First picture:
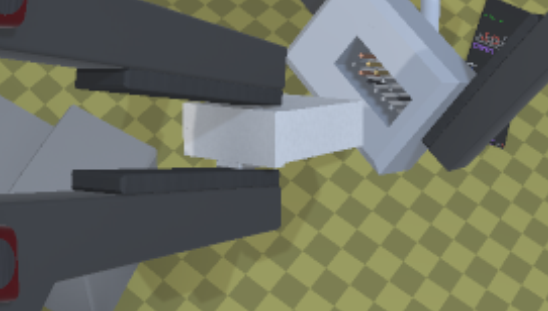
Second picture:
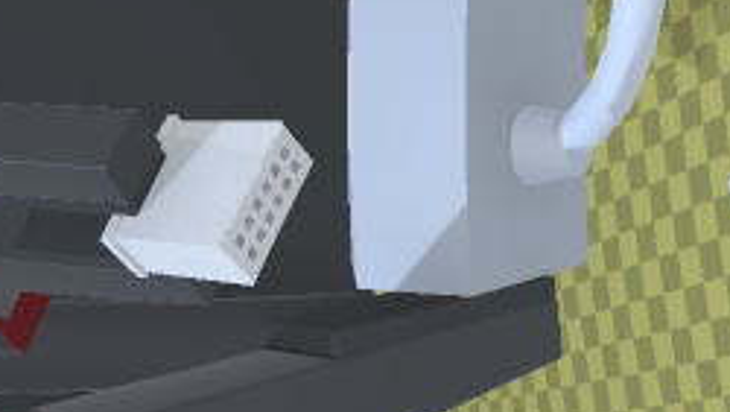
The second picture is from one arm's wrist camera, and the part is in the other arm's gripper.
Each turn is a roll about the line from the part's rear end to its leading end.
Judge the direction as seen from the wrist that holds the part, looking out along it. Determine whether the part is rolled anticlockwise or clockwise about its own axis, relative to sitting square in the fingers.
Clockwise
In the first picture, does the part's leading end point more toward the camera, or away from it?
Away
